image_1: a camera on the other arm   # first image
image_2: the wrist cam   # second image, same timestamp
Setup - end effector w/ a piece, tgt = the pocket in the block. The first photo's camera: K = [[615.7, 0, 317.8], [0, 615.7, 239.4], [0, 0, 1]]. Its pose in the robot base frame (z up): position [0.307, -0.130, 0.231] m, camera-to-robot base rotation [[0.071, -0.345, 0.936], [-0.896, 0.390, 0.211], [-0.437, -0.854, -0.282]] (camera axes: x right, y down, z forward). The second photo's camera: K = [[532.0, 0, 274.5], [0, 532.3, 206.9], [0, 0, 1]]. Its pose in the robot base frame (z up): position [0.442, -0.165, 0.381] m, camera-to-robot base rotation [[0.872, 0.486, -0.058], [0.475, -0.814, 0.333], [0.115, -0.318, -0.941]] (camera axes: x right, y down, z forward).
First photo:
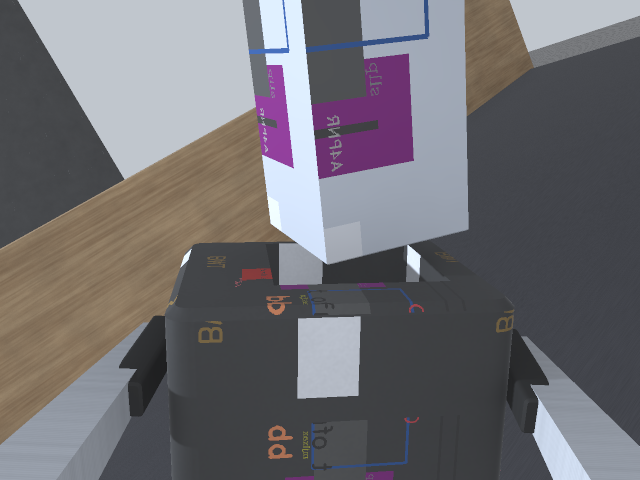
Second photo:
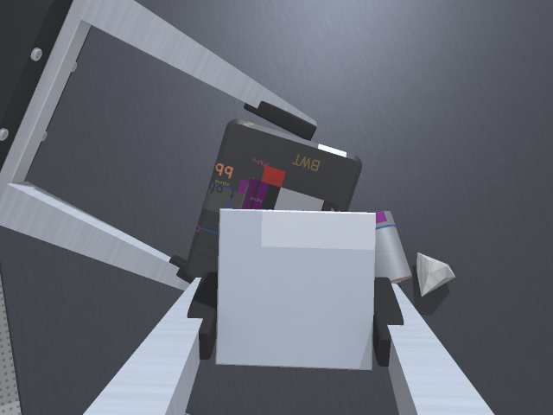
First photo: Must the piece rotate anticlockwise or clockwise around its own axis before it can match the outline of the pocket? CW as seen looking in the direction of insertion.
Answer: clockwise
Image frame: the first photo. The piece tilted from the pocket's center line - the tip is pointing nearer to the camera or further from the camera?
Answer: further
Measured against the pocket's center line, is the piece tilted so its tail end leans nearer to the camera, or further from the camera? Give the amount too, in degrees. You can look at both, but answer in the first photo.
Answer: 6.5° nearer
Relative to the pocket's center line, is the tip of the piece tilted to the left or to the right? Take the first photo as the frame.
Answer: right
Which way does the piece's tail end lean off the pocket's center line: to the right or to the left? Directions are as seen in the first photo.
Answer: left
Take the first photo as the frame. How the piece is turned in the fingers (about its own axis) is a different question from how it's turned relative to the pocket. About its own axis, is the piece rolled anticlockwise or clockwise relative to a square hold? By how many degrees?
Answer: 0.0°
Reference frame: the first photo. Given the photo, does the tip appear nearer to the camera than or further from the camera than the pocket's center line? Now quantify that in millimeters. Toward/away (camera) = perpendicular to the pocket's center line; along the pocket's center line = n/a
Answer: 8 mm further
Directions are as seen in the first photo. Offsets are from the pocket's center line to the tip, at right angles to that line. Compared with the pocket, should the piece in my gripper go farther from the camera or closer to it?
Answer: It should go closer to the camera.
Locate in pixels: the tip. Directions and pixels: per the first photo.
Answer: (363, 227)
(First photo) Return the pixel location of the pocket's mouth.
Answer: (348, 260)
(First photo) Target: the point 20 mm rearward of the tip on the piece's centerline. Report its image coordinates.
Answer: (357, 144)
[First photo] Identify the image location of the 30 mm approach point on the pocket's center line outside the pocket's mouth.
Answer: (351, 127)
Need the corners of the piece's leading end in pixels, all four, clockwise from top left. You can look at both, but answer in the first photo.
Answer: (270, 225), (390, 199), (468, 230), (327, 265)
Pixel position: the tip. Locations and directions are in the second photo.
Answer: (296, 256)
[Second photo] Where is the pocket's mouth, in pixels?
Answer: (280, 235)
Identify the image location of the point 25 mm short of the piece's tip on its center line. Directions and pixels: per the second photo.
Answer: (296, 263)
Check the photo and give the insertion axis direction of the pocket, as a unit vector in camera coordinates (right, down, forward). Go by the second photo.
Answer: [-0.01, -0.14, 0.99]
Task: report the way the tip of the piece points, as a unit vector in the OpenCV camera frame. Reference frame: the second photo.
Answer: [0.04, 0.01, 1.00]
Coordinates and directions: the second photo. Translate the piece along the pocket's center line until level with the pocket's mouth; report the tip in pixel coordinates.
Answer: (295, 253)
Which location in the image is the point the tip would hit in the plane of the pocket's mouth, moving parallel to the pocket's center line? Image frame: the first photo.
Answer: (362, 252)
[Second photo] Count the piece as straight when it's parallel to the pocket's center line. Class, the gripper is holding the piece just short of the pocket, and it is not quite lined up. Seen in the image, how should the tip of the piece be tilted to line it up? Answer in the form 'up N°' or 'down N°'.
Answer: up 8.2°
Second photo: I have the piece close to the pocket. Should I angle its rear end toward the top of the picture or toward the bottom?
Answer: Bottom
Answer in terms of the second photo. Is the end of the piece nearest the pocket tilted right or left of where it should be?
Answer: right
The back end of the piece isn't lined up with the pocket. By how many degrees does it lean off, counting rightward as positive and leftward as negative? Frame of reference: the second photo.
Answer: -2.9°
